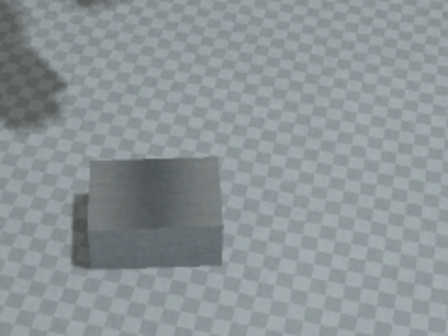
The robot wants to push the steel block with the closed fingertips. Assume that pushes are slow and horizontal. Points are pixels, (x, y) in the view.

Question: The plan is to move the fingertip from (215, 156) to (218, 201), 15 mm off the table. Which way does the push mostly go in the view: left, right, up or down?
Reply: down

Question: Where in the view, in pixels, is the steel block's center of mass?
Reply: (155, 213)

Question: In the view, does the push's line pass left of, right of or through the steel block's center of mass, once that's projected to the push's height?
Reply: Right of it

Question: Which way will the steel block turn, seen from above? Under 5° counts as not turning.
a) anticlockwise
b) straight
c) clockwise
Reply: c
